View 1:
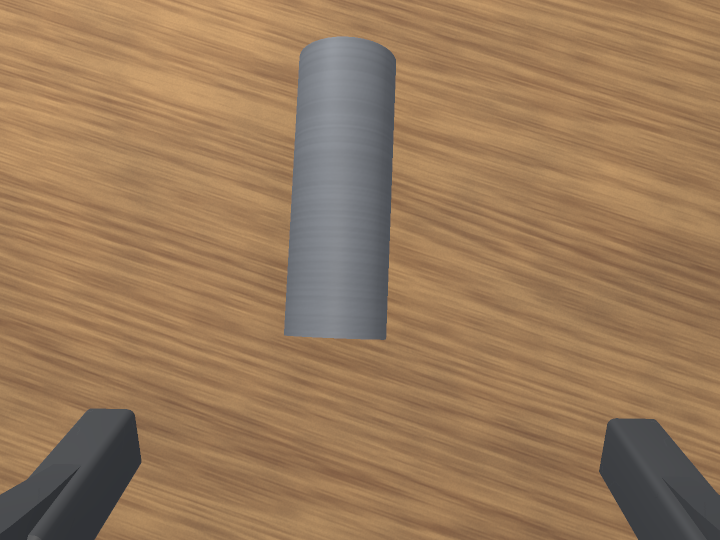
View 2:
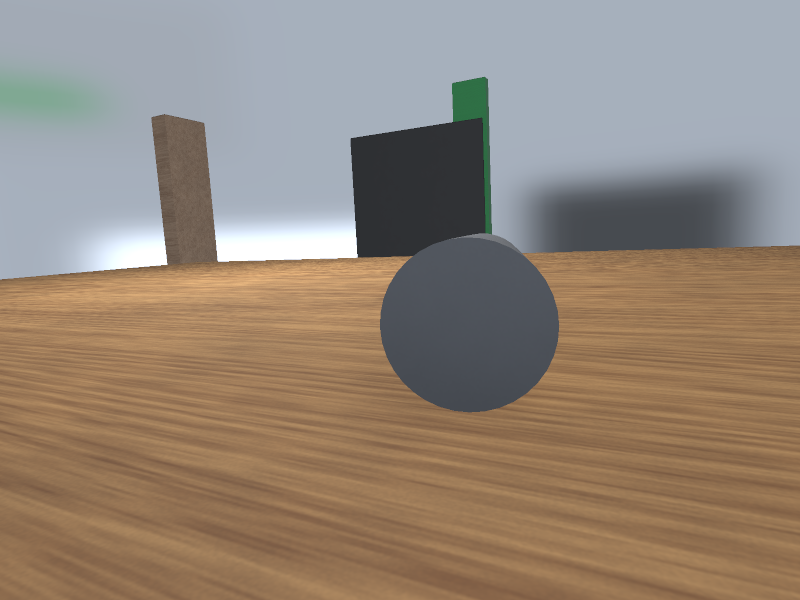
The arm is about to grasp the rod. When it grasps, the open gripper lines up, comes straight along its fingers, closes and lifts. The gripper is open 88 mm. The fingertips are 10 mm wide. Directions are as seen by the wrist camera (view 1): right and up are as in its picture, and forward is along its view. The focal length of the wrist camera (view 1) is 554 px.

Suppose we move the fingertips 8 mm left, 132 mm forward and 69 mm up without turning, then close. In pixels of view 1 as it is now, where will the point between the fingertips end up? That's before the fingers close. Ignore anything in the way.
[344, 184]

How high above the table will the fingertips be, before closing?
11 mm

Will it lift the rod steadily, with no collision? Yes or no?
Yes

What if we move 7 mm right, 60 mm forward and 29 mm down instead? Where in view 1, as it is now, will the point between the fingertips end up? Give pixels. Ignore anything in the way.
[389, 476]

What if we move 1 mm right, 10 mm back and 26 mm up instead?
[377, 307]

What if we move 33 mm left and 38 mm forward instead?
[240, 395]
